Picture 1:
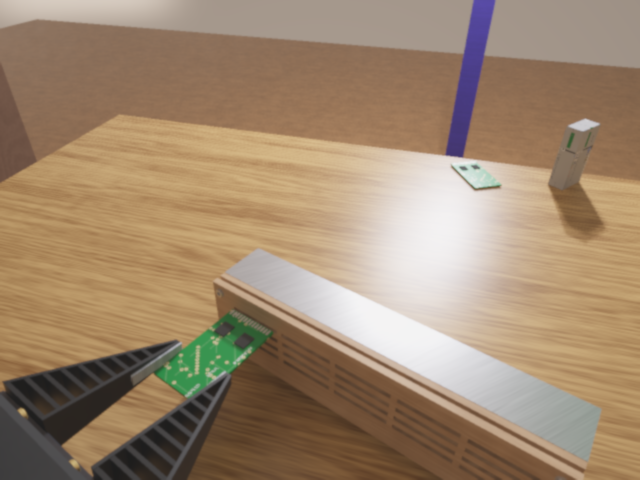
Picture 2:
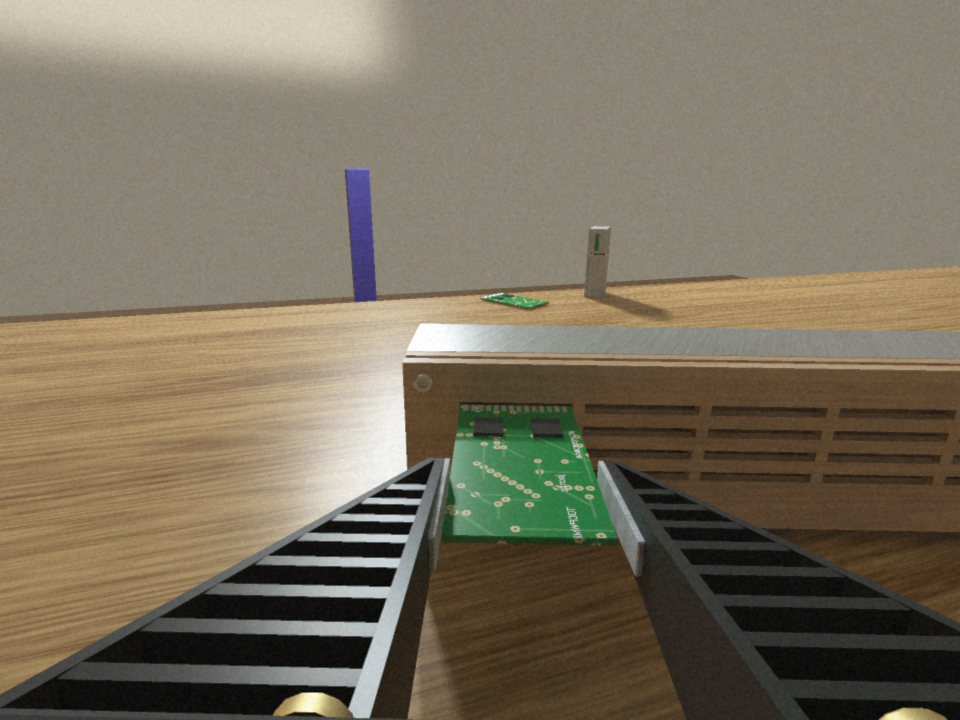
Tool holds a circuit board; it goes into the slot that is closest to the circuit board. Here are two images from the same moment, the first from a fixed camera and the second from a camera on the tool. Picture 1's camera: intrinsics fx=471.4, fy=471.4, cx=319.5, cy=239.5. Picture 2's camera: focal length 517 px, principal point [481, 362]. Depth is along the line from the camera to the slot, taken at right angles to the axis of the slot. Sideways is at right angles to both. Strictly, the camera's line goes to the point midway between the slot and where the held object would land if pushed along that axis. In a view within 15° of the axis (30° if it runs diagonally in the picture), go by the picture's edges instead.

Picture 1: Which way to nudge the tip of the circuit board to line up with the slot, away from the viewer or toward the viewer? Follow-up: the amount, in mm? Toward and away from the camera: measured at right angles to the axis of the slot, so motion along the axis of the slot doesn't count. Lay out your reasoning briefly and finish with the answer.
Picture 1: tip at [252, 320], slot at [255, 320]
Picture 2: tip at [515, 407], slot at [516, 407]
Let g be the gap along the axis, d the offset away from picture 1's camera, and s the offset downward in picture 1
s ≈ -0.5 mm
In picture 1 it looks 1.1 mm out along the axis: 0.87 g + 0.5 d = 1.1
In picture 2 it looks -0.1 mm across the axis (right is positive): -0.68 d + 0.73 s = -0.1
Solving: g = 1.5 mm, d = -0.4 mm
=> 0.4 mm away
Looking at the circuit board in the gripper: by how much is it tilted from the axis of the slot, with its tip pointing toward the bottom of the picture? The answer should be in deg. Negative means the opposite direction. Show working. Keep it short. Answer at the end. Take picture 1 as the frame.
Tip at [252, 320]
50 mm back along its center line: [181, 382]
If it were straight, that would be at [181, 382]
The difference has a component of 0.0 px toward the bottom of the picture
At about 2.11 px/mm, that's 0.0 / 2.11 = 0.0 mm
Its rear end leans asin(0.0 / 50) = 0° that way
=> 0
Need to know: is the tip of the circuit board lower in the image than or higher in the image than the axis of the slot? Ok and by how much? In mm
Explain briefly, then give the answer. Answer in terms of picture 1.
Tip at [252, 320], slot at [255, 320]
Gap along the axis ≈ 1.5 mm
Pushed straight in, it lands at [254, 319]
Its miss has a component of 0.9 px toward the top of the picture
Scale that way ≈ 1.83 px/mm
Offset = 0.9 / 1.83 = 0.5 mm
=> 0.5 mm higher
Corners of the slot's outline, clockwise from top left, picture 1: [234, 306], [276, 330], [277, 334], [234, 310]
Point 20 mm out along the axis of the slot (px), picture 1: [229, 342]
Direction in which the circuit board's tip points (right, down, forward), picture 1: [0.58, -0.47, 0.67]
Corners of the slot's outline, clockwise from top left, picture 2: [459, 401], [573, 403], [572, 413], [459, 411]
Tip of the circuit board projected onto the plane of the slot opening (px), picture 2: [515, 405]
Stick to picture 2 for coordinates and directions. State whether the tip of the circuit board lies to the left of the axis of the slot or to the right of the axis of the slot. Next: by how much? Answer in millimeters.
0.1 mm left
